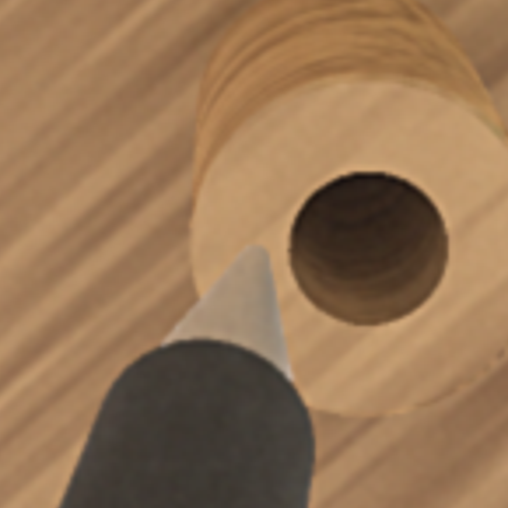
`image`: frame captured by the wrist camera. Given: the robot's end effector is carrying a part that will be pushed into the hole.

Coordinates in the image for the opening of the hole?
(368, 248)

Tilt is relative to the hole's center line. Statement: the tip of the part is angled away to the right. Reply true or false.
true

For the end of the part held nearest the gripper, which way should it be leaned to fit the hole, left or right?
right

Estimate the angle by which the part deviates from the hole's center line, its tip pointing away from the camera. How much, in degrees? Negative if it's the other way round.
1

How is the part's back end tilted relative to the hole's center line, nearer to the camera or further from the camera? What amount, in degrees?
Nearer, 1°

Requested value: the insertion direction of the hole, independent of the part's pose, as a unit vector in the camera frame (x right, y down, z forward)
[0.04, -0.18, 0.98]

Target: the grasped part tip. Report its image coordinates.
(255, 258)

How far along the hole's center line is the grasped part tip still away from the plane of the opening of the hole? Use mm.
4 mm

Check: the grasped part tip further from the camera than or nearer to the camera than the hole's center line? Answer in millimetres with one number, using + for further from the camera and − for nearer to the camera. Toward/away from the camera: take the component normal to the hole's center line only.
-1

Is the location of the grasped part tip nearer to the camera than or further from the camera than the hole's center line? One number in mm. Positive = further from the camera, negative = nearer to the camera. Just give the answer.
-1

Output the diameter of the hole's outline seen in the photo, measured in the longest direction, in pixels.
161 px

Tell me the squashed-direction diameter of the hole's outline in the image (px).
154 px

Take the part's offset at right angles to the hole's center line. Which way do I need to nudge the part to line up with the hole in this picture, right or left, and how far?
Right, 6 mm

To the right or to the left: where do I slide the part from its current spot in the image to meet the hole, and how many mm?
To the right, 6 mm

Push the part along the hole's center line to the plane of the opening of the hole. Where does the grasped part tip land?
(253, 239)

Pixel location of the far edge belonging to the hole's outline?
(379, 325)

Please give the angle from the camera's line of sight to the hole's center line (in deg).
16°

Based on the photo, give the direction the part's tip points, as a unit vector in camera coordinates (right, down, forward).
[0.12, -0.17, 0.98]

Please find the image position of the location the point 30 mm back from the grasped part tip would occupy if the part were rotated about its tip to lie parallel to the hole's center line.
(266, 456)

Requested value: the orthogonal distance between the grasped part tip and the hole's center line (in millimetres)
6 mm
